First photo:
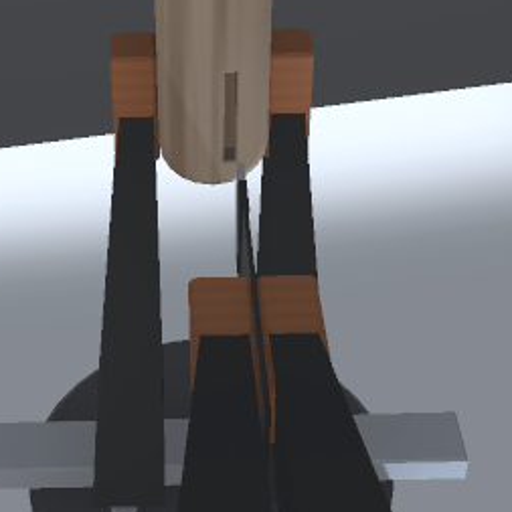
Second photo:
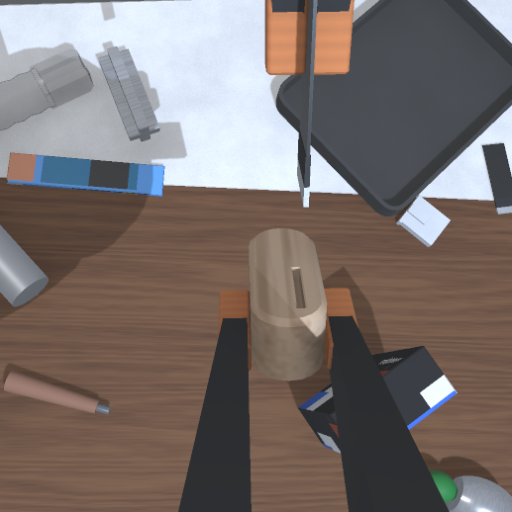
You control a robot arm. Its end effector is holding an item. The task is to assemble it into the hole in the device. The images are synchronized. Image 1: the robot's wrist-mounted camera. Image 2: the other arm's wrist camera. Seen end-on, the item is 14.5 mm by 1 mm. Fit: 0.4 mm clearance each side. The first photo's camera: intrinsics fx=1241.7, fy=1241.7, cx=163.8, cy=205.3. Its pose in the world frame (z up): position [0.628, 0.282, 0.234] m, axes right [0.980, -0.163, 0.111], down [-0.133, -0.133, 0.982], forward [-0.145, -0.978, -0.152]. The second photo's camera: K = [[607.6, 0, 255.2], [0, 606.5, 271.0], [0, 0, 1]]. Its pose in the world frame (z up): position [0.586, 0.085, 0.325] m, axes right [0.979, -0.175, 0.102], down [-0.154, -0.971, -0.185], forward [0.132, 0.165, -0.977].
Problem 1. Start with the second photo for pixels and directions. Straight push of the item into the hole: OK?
Yes. It's lined up and straight, so push it straight in.
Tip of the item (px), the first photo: (239, 208)
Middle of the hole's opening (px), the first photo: (230, 118)
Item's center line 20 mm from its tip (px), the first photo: (249, 304)
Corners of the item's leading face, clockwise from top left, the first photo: (236, 162), (244, 162), (242, 252), (235, 252)
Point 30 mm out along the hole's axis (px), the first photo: (242, 238)
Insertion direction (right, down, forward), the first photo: [-0.01, -0.57, 0.82]
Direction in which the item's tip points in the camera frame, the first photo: [-0.01, -0.57, 0.82]
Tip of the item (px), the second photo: (302, 190)
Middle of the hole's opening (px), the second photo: (298, 286)
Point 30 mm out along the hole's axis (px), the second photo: (303, 158)
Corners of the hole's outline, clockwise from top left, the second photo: (291, 267), (299, 267), (305, 307), (297, 307)
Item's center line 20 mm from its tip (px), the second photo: (306, 89)
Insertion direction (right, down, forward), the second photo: [0.00, 0.84, 0.55]
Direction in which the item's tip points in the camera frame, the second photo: [0.00, 0.84, 0.55]
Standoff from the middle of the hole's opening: 23.3 mm
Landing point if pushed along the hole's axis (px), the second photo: (298, 286)
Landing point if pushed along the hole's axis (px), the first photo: (230, 118)
